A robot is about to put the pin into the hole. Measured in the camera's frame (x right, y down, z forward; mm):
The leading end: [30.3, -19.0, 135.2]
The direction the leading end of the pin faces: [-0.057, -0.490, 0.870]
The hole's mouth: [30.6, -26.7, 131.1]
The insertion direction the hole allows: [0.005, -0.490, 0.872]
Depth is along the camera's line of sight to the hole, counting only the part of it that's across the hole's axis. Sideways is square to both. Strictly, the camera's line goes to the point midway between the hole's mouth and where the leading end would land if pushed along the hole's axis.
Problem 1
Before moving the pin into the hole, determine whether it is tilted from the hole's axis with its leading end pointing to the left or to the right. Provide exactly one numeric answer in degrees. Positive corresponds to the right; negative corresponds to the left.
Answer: -3

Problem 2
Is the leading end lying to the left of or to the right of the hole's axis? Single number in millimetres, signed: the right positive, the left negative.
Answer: -5.0

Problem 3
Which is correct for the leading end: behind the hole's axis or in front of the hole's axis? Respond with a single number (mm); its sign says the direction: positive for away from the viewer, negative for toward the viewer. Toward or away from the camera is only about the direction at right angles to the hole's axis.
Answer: 7.1

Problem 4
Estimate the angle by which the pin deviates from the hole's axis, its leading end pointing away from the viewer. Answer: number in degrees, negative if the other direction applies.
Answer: -2
